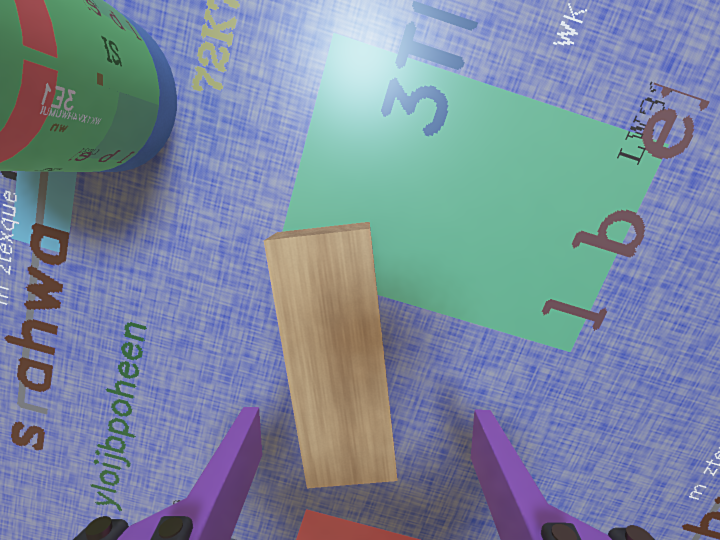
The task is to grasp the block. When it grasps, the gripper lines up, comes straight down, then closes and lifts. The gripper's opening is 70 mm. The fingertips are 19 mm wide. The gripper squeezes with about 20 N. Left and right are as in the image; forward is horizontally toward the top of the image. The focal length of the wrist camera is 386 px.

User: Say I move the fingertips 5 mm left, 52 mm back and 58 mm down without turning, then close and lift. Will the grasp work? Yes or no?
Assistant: Yes
